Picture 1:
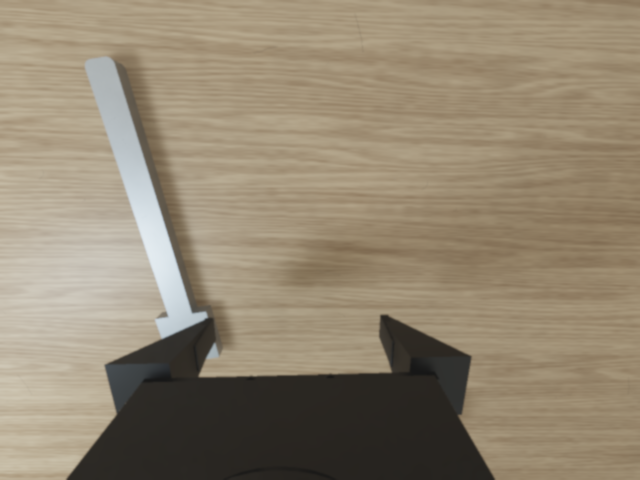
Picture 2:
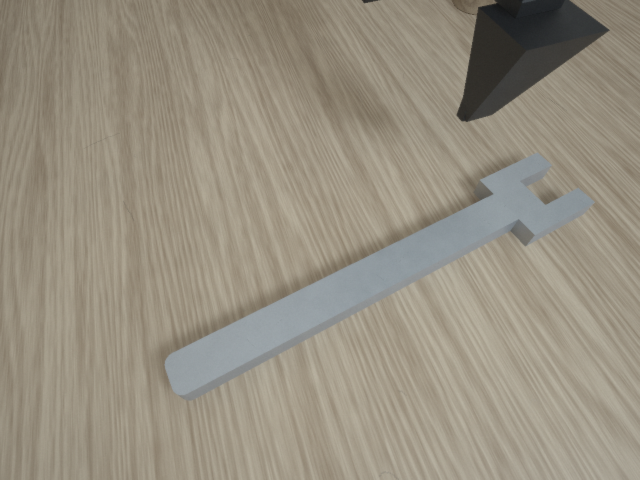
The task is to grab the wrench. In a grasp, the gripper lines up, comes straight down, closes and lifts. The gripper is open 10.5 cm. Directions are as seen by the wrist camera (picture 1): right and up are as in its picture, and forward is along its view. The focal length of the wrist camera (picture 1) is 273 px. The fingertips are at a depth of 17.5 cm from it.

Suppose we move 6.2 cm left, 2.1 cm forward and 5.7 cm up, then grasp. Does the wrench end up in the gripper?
Yes.

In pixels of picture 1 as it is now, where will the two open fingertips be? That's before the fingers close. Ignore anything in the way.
[139, 239] and [287, 238]

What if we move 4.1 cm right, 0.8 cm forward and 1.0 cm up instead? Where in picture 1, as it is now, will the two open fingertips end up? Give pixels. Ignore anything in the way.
[280, 310] and [436, 307]

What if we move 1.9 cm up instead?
[215, 299] and [379, 296]

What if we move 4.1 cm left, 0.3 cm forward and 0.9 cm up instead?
[153, 314] and [315, 311]

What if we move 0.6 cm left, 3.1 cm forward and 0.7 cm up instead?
[223, 306] and [362, 303]
